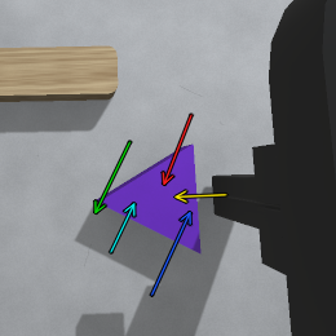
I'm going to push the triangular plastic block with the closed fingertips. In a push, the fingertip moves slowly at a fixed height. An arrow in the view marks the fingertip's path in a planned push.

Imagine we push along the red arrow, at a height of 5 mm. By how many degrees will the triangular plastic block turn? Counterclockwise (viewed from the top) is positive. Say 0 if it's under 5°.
-29
